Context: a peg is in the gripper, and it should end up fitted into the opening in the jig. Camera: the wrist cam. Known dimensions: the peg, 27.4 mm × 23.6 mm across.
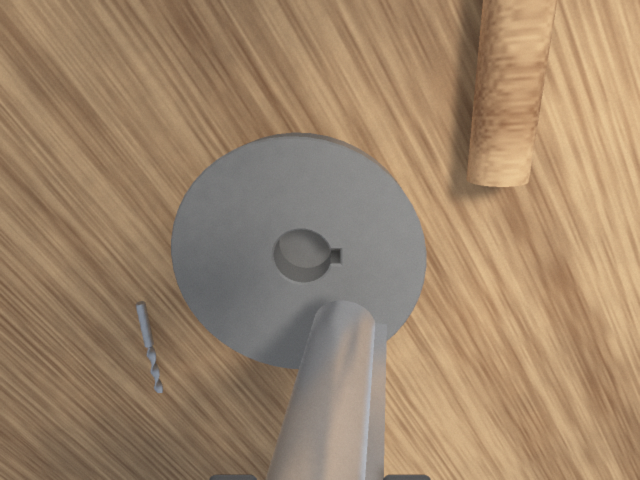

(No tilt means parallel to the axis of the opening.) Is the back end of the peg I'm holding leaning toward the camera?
No.

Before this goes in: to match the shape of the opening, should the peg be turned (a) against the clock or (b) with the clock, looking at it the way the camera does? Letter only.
a

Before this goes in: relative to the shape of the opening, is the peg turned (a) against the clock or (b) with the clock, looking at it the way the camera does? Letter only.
b

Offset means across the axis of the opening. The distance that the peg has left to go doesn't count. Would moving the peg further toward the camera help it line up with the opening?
Yes

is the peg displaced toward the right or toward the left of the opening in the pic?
toward the right

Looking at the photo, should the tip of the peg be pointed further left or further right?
It should be pointed further left.
